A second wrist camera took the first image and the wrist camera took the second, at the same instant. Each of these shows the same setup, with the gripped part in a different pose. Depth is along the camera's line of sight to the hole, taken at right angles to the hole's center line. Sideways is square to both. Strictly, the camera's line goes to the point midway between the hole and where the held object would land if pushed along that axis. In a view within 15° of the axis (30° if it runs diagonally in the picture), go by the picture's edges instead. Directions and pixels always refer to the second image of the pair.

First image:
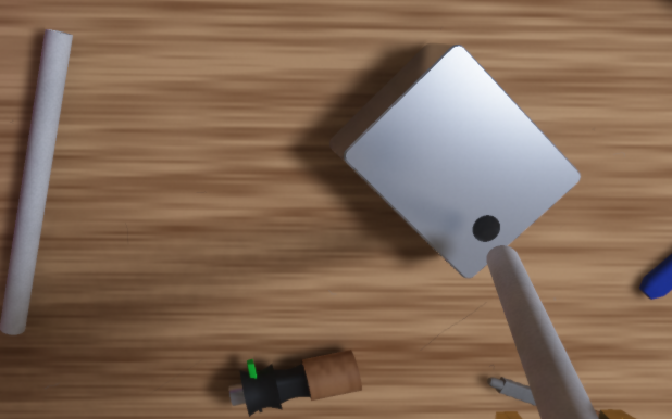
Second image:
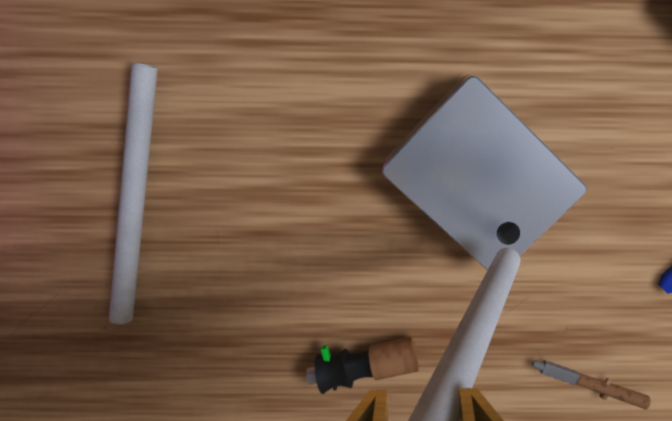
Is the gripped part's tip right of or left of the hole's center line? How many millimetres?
5 mm left
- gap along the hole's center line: 19 mm

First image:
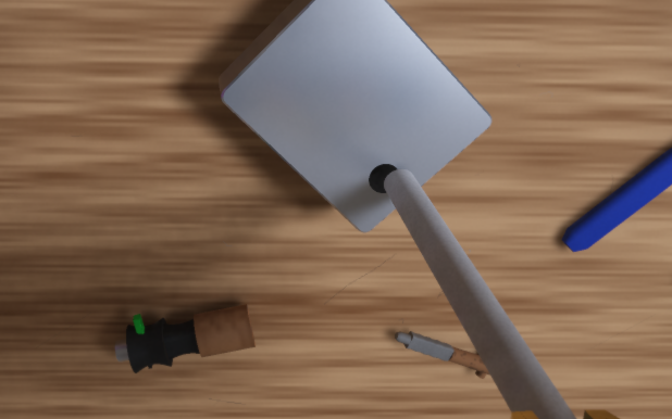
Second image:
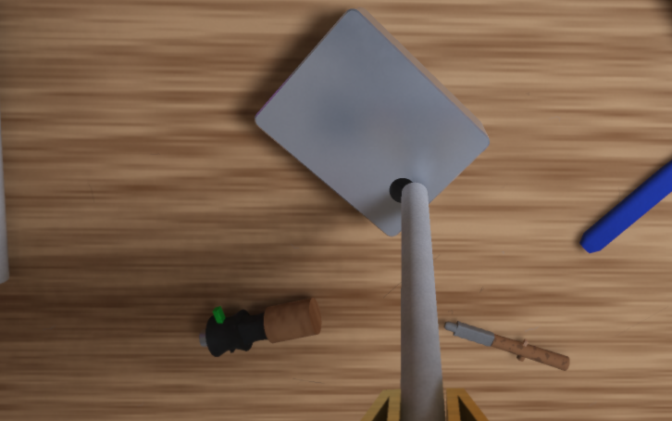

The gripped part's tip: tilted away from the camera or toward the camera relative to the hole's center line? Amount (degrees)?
10 degrees toward

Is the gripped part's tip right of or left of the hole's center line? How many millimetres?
4 mm right
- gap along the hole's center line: 1 mm

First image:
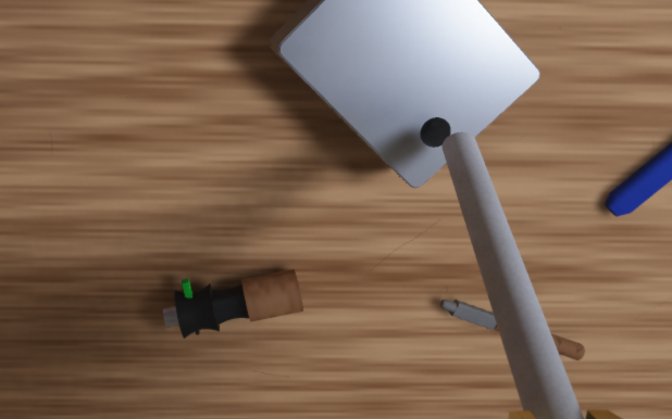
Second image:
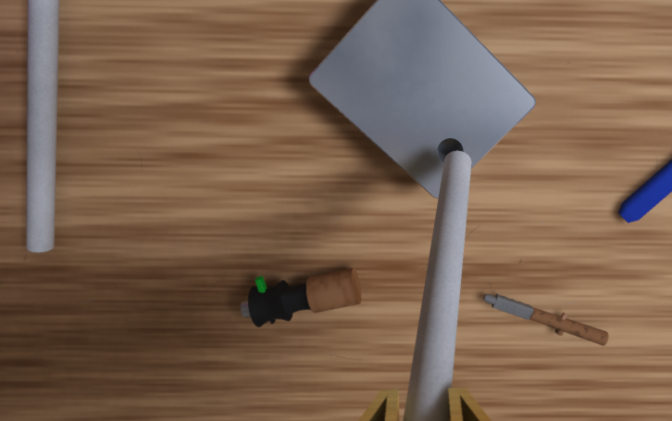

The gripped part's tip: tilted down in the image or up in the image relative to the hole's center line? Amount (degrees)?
22 degrees up

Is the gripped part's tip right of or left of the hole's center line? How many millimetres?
2 mm right
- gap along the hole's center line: 13 mm

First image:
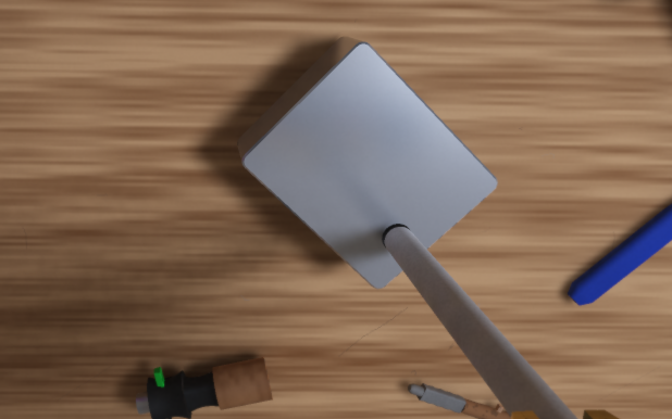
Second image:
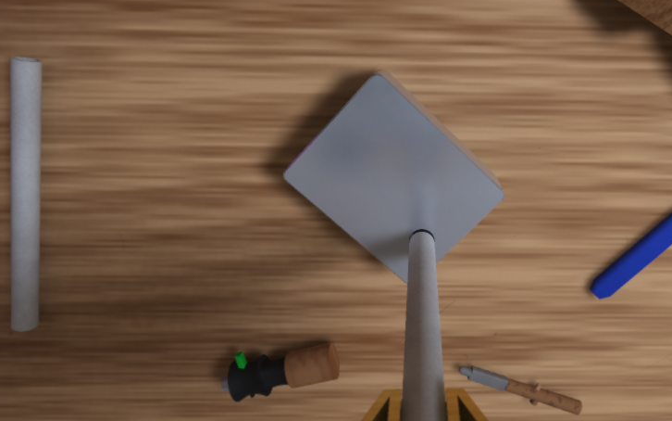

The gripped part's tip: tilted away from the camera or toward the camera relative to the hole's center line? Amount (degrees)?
0 degrees

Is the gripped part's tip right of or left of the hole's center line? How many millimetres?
0 mm
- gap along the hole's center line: 2 mm
